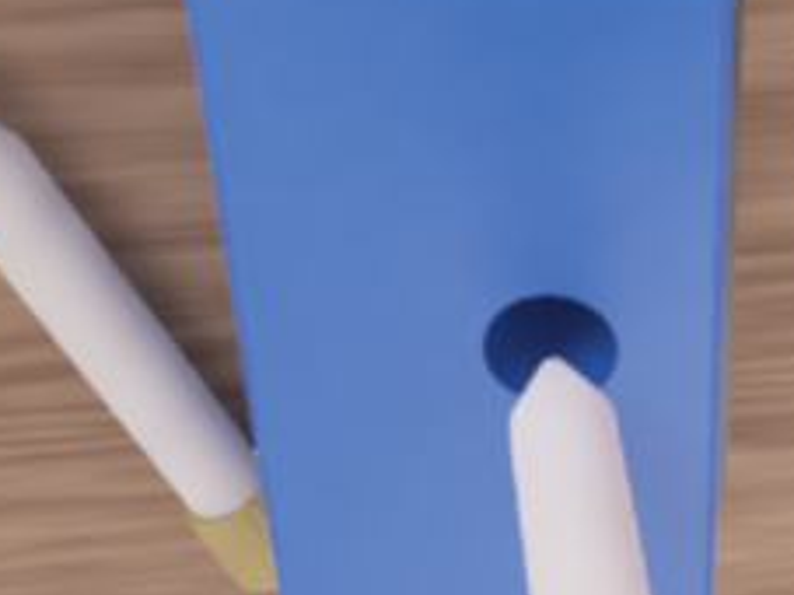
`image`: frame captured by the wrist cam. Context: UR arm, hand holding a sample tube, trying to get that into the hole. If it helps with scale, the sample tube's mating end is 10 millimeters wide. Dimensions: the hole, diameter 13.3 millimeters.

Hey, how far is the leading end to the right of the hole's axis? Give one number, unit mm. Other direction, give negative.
0.5
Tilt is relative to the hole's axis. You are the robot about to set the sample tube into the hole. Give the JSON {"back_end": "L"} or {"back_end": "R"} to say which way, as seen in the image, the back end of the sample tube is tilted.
{"back_end": "R"}
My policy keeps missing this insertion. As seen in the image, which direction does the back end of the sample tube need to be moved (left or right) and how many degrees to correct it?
Left, 8 degrees
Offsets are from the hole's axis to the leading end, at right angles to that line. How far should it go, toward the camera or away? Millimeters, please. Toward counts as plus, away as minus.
+2.1 mm
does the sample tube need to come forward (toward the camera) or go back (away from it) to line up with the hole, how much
forward, 2.1 mm
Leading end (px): [553, 369]
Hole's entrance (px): [550, 350]
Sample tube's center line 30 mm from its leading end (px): [586, 572]
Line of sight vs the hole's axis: 37°
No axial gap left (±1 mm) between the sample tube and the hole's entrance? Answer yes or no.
Yes
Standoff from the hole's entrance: 0.3 mm
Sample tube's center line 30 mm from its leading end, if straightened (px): [535, 576]
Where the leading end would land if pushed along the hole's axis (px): [553, 367]
